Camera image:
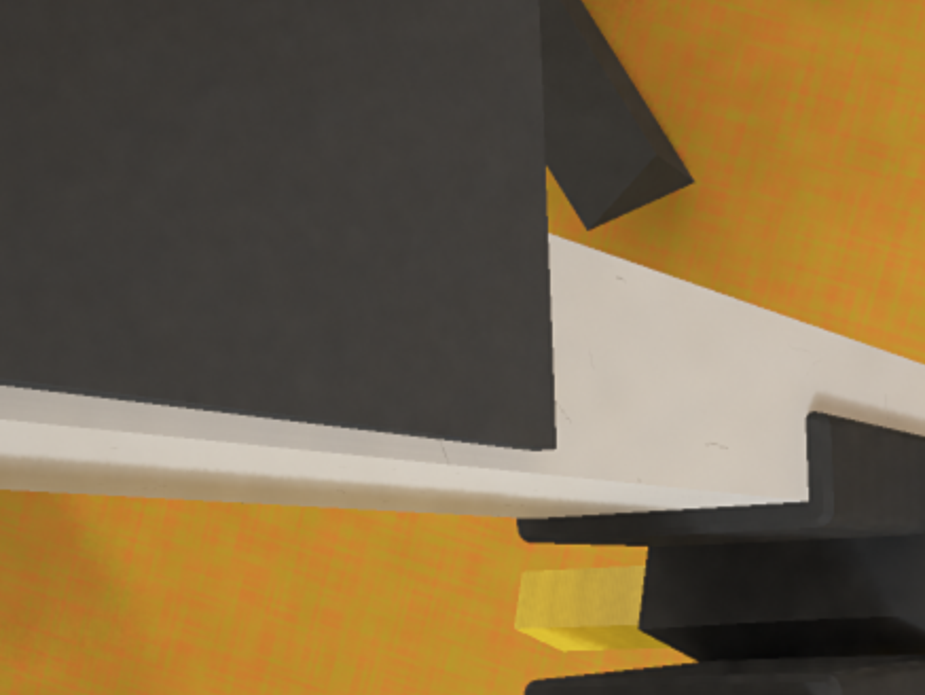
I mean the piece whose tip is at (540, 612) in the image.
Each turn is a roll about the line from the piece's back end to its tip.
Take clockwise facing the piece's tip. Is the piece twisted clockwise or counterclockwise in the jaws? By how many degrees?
Counterclockwise, 18°
